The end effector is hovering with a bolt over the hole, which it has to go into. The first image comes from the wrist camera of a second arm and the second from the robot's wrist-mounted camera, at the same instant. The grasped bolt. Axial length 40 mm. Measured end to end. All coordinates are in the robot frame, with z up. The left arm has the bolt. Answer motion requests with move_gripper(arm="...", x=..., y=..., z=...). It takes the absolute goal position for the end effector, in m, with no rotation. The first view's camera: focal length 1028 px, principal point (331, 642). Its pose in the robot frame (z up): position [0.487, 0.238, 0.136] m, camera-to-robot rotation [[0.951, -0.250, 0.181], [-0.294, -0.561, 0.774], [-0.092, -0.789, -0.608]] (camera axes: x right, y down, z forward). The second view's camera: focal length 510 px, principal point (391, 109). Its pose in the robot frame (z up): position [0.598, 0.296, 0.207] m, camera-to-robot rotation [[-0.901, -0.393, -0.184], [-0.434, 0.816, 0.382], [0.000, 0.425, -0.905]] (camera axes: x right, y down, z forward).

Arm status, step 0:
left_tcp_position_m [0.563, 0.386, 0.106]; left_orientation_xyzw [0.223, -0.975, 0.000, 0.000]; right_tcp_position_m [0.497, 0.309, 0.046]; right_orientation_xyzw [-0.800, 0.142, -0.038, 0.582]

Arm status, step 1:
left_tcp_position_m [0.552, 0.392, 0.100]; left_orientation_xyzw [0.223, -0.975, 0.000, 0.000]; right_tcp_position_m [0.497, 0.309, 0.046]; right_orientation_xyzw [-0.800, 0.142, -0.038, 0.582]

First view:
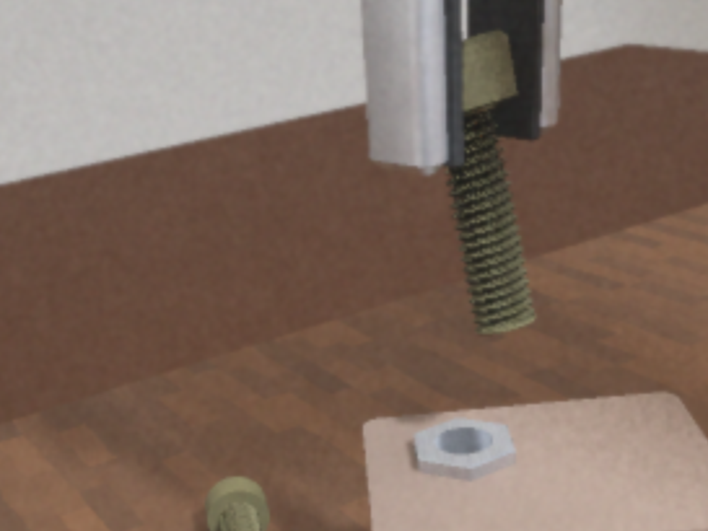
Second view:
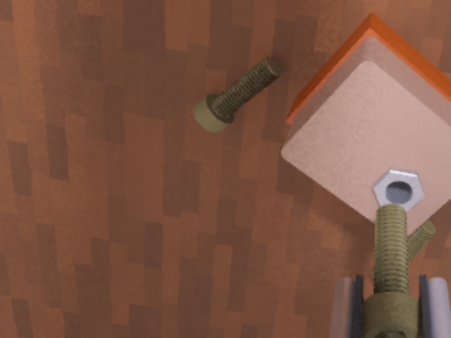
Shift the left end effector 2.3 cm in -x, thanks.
move_gripper(arm="left", x=0.529, y=0.392, z=0.100)
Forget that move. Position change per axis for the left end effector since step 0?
[-0.011, 0.006, -0.006]
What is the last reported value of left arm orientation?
[0.223, -0.975, 0.000, 0.000]
